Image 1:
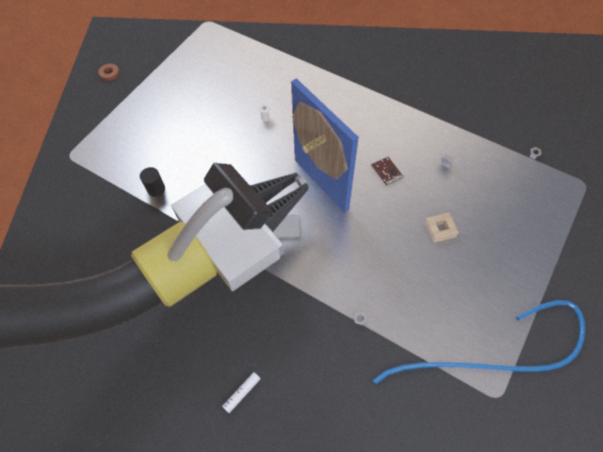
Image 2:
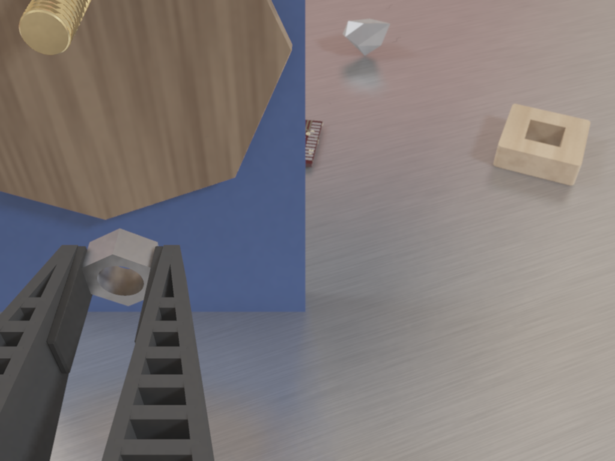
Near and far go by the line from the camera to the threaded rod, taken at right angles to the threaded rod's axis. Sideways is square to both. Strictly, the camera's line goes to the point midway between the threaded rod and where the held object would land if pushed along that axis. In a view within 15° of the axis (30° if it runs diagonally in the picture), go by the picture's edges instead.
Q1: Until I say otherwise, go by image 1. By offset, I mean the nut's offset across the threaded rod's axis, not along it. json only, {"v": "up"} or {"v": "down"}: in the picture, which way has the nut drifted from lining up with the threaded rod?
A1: {"v": "down"}

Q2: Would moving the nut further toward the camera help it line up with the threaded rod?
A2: Yes

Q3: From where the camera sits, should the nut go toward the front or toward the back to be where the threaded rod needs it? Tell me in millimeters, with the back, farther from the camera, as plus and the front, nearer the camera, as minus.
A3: -33.8 mm

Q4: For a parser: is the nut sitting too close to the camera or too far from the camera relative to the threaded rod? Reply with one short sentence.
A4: It is too far from the camera.
